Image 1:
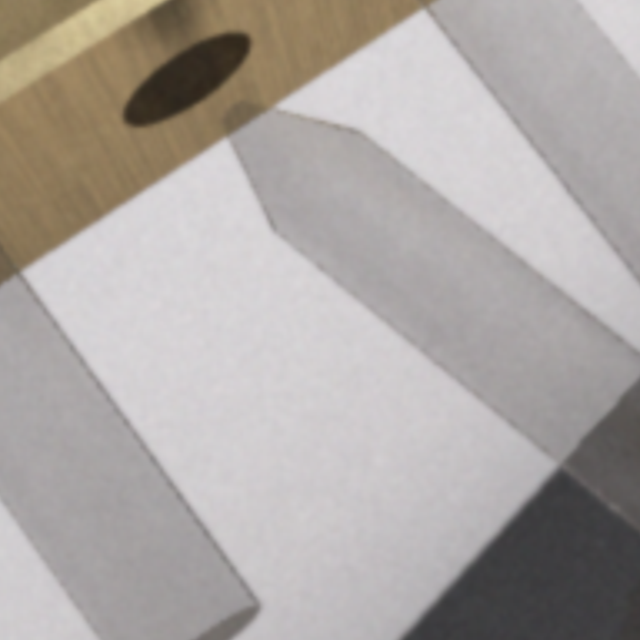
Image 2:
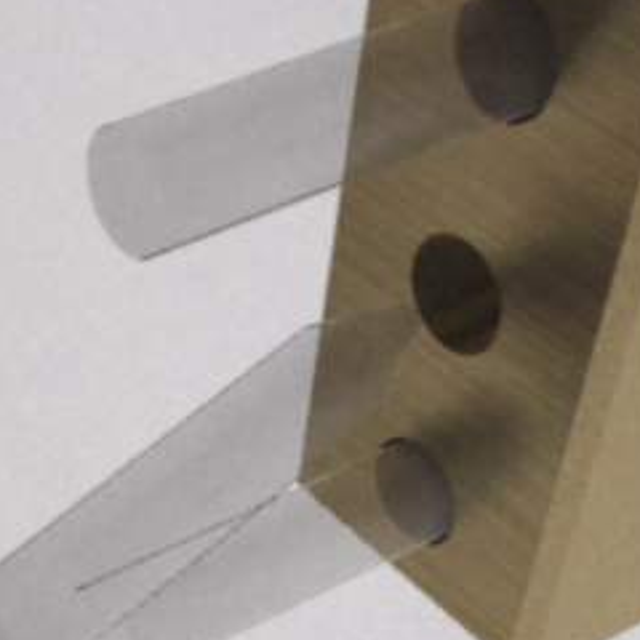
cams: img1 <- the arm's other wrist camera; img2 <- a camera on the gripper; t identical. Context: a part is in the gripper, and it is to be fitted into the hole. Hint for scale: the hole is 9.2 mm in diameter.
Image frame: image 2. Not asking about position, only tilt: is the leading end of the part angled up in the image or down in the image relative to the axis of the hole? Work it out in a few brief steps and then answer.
Leading end at [410, 316]
30 mm back along its center line: [100, 560]
If it were straight, that would be at [60, 464]
The difference has a component of 104.7 px down in the image
At about 15.02 px/mm, that's 104.7 / 15.02 = 7.0 mm
Its tail end leans asin(7.0 / 30) = 13° that way, so its leading end points up in the image
=> Up
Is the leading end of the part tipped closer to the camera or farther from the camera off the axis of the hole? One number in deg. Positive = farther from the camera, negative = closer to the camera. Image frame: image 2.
-4
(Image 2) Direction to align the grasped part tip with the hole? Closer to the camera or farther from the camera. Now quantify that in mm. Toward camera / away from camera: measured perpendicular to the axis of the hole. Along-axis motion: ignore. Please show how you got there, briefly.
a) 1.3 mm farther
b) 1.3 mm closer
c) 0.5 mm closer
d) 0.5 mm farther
Image 2: leading end at [410, 316], hole at [454, 295]
Image 1: leading end at [234, 113], hole at [188, 79]
Let g be the gap along the axis, d the offset away from image 2's camera, and s the offset downward in image 2
s ≈ 0.2 mm
In image 2 it looks 3.4 mm out along the axis: 0.78 g + 0.62 d = 3.4
In image 1 it looks 1.0 mm across the axis (right is positive): 0.65 d + 0.76 s = 1.0
Solving: g = 3.3 mm, d = 1.3 mm
=> b
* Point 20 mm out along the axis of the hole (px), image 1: [375, 327]
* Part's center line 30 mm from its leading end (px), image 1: [594, 403]
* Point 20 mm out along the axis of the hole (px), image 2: [230, 390]
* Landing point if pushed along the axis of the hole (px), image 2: [445, 301]
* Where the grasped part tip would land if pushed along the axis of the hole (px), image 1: [204, 74]
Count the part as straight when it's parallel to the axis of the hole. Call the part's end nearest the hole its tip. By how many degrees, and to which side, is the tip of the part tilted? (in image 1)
13° to the left
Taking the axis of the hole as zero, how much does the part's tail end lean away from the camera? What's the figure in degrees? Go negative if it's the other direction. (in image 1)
-6
